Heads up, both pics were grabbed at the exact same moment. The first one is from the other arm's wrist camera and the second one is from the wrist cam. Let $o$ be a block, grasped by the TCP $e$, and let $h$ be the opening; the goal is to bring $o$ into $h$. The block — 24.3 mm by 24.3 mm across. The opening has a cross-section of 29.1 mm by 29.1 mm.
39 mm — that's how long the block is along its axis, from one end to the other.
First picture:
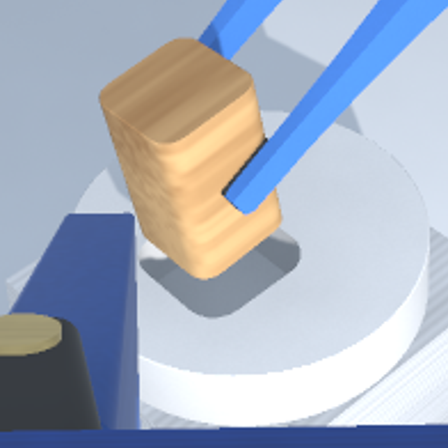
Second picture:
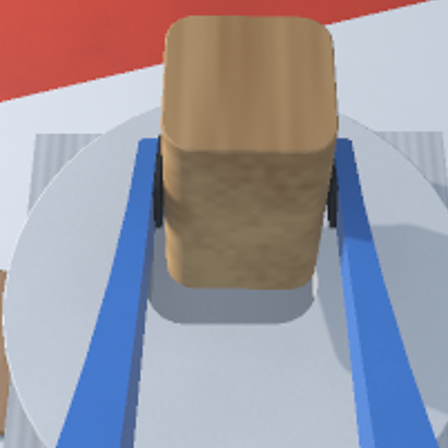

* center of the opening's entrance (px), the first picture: (219, 254)
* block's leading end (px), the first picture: (211, 223)
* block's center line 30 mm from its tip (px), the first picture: (184, 122)
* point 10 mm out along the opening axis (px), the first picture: (214, 222)
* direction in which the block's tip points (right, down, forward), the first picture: [0.20, 0.69, 0.69]
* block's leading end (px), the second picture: (241, 224)
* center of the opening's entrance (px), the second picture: (231, 244)
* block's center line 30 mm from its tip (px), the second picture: (247, 118)
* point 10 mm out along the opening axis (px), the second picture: (231, 218)
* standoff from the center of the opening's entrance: 8 mm
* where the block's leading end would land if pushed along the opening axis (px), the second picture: (241, 245)
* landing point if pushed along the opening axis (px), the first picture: (214, 249)
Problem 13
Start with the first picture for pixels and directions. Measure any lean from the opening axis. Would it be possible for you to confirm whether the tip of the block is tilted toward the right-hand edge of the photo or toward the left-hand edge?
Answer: It is tilted toward the right-hand edge.
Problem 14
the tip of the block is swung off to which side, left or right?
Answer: right
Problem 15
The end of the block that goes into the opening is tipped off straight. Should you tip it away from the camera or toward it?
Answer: toward
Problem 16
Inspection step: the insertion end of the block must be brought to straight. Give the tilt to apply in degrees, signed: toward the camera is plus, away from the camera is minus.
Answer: 2°
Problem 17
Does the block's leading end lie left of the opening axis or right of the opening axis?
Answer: left
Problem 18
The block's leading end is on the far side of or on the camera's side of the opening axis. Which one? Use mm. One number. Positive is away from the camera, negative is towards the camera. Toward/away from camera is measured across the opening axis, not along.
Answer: 2
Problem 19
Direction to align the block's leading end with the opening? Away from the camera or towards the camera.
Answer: towards
